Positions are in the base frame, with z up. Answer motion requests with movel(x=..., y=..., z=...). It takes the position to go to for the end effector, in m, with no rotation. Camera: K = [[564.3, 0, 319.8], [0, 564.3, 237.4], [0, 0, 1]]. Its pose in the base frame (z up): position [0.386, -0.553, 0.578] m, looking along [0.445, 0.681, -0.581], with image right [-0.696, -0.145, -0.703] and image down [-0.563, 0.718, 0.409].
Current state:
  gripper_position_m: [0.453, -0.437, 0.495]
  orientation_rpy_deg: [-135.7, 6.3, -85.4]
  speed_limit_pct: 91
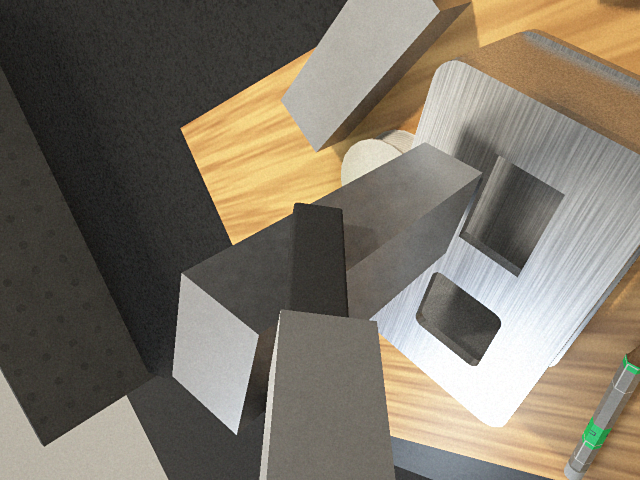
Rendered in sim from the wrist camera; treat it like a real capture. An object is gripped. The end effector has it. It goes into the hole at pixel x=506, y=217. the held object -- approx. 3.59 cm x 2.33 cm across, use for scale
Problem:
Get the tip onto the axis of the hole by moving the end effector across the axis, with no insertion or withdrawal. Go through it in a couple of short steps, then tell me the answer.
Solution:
Now at [0.453, -0.437, 0.495]
Move by [-0.023, -0.002, 0.000]
x: 0.453 - 0.023 = 0.430
y: -0.437 - 0.002 = -0.439
z: 0.495 + 0.000 = 0.495
So: movel(x=0.430, y=-0.439, z=0.495)
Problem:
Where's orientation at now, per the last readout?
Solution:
[-135.7, 6.3, -85.4]
